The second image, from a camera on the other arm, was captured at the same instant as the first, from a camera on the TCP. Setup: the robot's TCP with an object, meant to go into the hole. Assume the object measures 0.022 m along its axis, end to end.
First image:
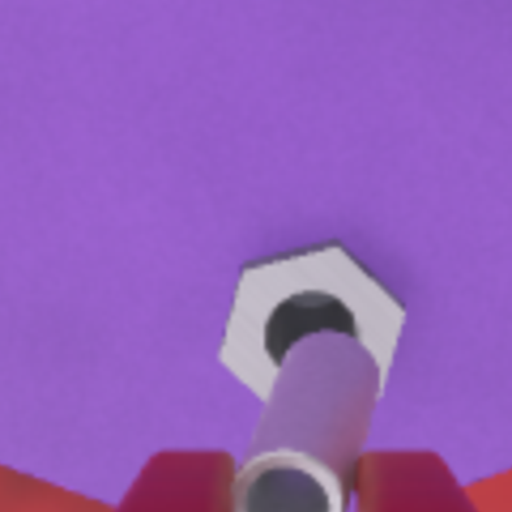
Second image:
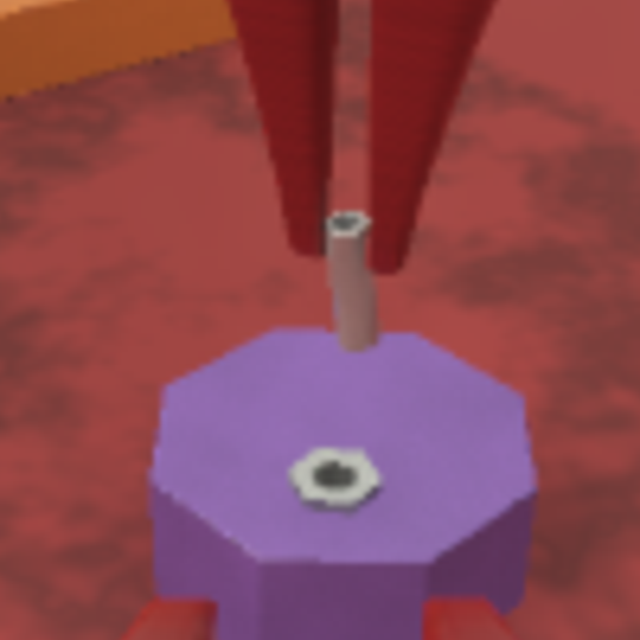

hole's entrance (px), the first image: (311, 336)
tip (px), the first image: (330, 378)
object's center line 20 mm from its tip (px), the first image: (291, 493)
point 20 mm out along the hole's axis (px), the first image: (313, 429)
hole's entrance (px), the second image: (335, 475)
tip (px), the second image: (359, 339)
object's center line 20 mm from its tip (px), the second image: (348, 233)
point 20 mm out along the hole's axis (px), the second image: (338, 381)
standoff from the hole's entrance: 24.9 mm
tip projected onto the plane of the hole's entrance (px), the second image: (354, 457)
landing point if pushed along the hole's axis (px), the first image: (325, 268)

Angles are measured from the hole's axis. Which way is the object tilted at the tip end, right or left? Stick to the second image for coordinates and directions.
Right

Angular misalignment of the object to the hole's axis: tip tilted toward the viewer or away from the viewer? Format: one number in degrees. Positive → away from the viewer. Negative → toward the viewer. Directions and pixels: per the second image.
-3

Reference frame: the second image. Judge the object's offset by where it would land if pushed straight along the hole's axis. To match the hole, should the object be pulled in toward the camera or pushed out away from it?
Pulled in

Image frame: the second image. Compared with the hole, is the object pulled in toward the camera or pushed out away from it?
Pushed out

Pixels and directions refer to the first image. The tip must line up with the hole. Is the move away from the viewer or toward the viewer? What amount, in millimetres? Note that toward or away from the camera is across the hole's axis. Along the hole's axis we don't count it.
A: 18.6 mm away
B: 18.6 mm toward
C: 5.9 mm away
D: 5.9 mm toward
C

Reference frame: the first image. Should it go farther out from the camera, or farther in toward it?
Farther out from the camera, 5.9 mm.
